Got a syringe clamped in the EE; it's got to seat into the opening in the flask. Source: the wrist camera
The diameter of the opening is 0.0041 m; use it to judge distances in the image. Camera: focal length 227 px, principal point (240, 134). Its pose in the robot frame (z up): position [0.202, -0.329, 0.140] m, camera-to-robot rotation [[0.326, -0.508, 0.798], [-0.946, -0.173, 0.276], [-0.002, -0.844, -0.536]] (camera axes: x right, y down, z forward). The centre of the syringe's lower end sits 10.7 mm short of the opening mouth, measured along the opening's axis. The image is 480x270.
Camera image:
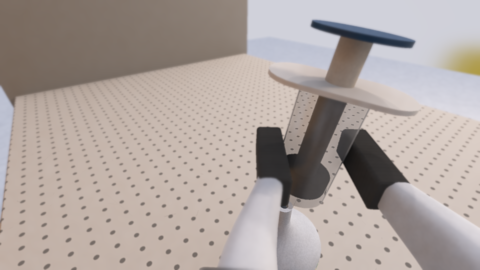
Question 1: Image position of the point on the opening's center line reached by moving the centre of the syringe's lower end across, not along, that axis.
(286, 190)
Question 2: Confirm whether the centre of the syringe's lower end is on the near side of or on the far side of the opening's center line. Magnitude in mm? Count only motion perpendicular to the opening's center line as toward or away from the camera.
Near side, 9 mm
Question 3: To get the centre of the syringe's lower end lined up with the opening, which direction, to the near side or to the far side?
Far side
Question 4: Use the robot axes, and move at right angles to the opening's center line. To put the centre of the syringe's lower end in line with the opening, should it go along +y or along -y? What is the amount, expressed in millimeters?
+y, 3 mm
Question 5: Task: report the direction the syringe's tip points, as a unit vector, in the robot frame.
[-0.05, 0.15, -0.99]
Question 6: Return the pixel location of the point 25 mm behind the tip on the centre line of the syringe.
(307, 162)
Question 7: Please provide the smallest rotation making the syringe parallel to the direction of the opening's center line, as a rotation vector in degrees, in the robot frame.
[-8, -3, 0]
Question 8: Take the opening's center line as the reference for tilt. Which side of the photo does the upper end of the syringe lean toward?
The right.
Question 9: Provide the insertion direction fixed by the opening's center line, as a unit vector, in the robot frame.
[0.00, 0.00, -1.00]
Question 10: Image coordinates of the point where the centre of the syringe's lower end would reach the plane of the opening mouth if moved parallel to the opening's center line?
(286, 222)
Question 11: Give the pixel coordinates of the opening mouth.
(284, 205)
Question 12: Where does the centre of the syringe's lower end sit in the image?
(289, 206)
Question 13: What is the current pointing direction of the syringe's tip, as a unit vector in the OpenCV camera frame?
[-0.15, 0.83, 0.53]
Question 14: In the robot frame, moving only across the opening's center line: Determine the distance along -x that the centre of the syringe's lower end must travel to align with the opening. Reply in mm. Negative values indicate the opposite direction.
-9
